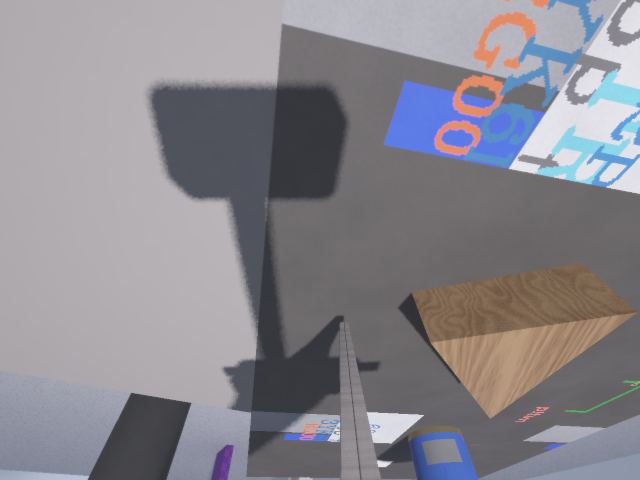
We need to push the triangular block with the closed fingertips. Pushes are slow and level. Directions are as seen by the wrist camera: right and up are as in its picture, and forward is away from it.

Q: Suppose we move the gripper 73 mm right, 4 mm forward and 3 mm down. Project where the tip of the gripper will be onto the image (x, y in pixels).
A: (479, 327)

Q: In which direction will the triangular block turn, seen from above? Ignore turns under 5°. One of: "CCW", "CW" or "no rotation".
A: CW

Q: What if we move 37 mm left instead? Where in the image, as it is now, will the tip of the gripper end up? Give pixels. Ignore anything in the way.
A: (272, 323)
